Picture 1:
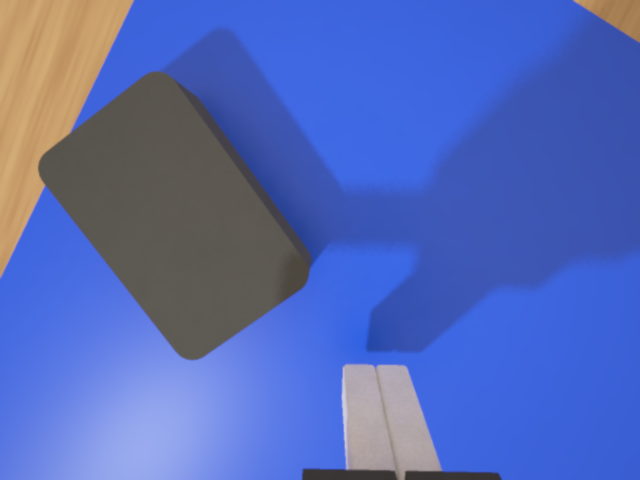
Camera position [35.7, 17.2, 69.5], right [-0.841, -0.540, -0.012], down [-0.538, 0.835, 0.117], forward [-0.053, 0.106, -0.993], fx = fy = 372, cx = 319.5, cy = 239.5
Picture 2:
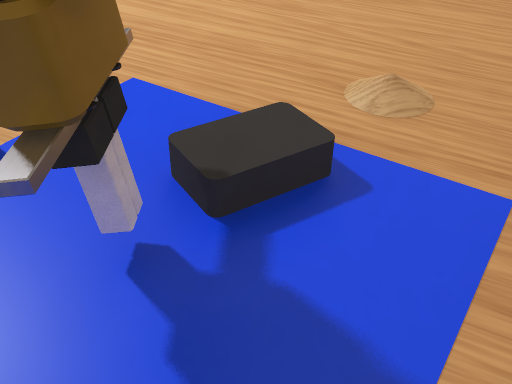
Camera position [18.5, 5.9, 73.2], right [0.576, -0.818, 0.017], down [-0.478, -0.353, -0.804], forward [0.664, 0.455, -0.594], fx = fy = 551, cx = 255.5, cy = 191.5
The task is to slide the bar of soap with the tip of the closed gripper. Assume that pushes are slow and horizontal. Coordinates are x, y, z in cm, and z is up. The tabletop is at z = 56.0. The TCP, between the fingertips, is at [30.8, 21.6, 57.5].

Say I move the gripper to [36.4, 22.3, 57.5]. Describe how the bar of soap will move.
It slides, and turns clockwise by about 15° (seen from above).

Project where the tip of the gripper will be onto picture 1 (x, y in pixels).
[224, 313]

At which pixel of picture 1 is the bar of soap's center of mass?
[188, 219]
